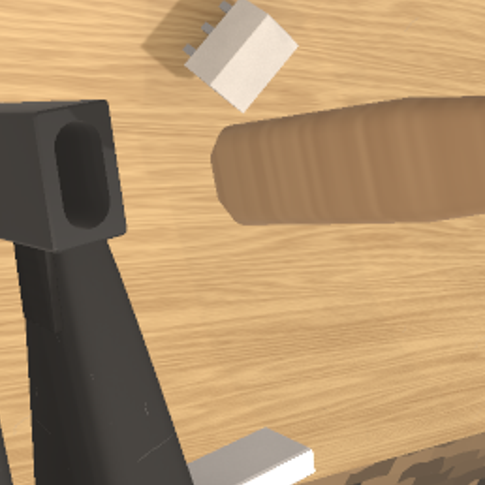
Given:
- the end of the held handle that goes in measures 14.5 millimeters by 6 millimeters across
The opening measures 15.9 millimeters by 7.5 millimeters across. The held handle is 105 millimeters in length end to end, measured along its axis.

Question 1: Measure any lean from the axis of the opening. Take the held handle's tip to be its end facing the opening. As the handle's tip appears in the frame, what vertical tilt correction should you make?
Tip tilted up
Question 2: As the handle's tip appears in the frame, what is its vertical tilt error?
Tip tilted down
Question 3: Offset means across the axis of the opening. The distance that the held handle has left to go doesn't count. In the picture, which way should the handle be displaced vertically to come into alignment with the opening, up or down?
Down
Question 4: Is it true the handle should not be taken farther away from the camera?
Yes
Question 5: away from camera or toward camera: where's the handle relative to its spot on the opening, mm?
away from camera, 17 mm
